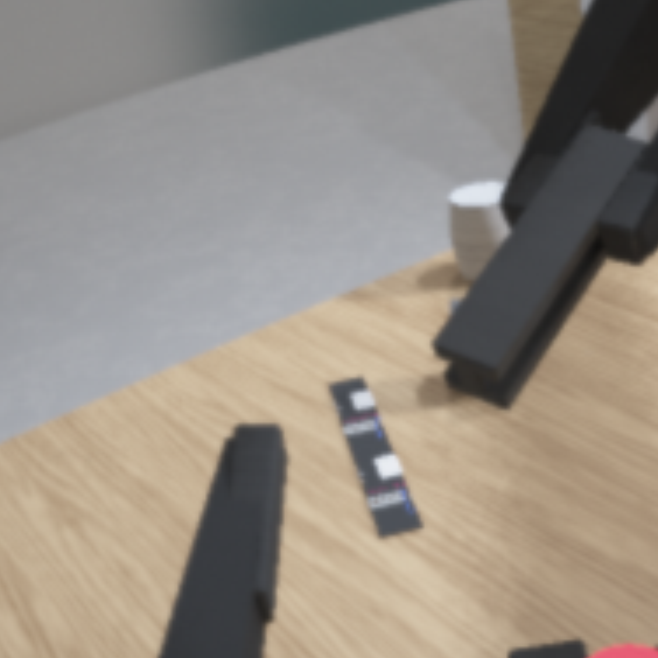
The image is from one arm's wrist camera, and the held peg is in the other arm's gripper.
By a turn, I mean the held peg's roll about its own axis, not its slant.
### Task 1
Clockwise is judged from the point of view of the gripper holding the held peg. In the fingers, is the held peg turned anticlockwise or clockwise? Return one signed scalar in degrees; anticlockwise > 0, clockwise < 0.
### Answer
10
